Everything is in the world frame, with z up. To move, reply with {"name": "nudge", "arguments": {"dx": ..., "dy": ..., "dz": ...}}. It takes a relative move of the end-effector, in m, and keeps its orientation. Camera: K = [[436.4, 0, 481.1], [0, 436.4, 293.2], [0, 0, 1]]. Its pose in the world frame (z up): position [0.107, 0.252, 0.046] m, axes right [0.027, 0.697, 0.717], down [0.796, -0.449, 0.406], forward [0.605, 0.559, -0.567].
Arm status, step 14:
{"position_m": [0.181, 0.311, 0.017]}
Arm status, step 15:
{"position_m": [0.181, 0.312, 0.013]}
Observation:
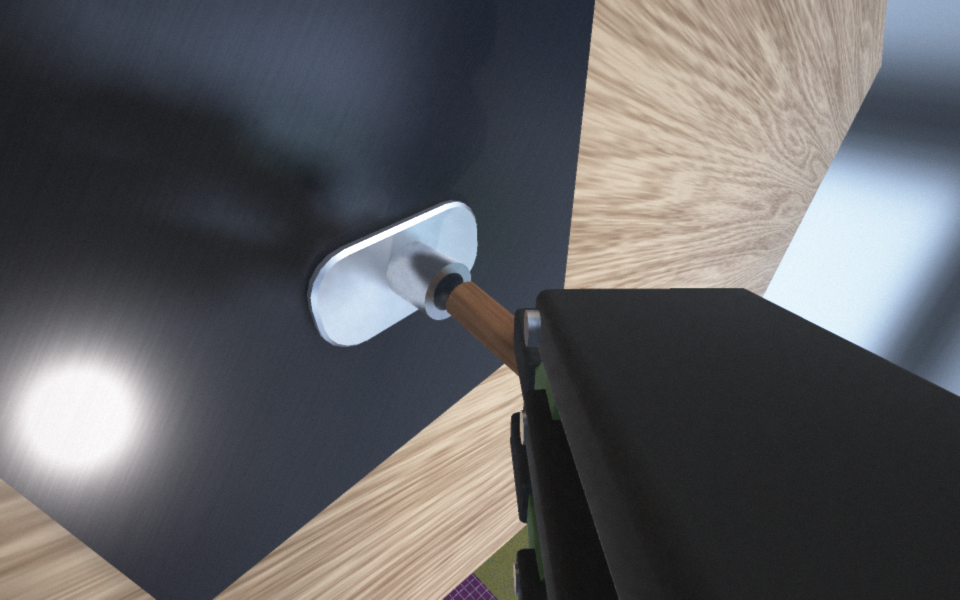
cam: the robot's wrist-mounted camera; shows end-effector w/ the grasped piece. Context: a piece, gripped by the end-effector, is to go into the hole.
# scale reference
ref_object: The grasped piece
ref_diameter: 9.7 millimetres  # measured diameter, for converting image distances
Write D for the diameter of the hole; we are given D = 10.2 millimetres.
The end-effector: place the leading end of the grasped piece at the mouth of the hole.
{"name": "nudge", "arguments": {"dx": -0.001, "dy": -0.002, "dz": -0.002}}

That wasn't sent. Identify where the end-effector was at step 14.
[0.181, 0.311, 0.017]
